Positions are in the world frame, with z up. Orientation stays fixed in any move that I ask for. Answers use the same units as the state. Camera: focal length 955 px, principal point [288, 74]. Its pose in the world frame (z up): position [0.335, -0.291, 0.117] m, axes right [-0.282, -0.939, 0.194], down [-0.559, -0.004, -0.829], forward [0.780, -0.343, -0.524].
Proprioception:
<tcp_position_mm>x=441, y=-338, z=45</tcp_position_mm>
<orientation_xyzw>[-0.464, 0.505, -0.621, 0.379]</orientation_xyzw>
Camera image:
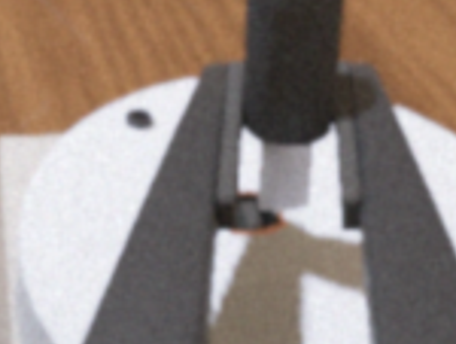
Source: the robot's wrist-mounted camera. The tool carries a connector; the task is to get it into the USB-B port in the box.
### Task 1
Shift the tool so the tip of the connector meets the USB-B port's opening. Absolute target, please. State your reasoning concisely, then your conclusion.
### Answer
Now at x=441, y=-338, z=45
Move by x=6, y=1, z=-9
x: 441 + 6 = 447
y: -338 + 1 = -337
z: 45 - 9 = 36
Answer: x=447, y=-337, z=36
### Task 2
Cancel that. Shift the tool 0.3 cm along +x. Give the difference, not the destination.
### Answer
x=3, y=0, z=0
